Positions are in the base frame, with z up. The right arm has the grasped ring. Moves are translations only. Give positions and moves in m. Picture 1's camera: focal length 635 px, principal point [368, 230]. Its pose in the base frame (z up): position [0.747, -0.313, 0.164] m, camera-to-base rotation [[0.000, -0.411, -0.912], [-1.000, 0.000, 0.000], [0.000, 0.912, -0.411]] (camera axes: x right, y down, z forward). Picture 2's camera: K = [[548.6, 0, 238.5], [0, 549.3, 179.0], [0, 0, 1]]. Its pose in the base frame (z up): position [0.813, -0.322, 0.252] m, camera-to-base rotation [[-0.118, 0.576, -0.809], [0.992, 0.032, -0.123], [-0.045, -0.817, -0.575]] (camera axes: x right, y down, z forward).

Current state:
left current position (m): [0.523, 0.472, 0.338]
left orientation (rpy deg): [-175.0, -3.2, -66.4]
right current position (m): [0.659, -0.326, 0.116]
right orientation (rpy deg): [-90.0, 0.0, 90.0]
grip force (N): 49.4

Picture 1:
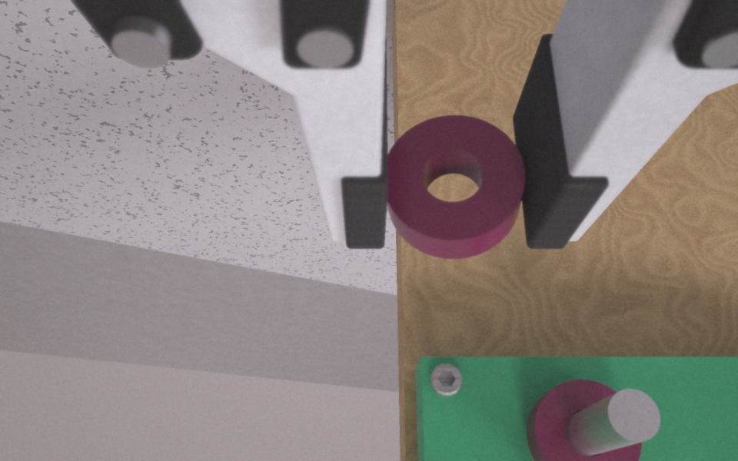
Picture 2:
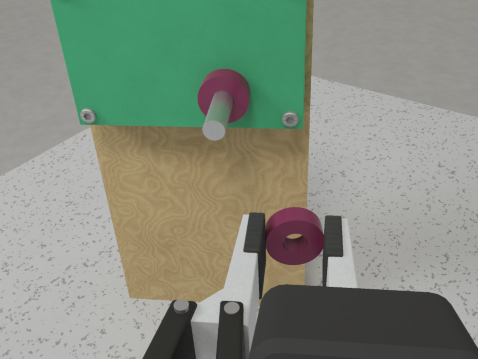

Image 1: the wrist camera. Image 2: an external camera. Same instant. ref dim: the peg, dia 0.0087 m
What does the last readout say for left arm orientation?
[-175.0, -3.2, -66.4]
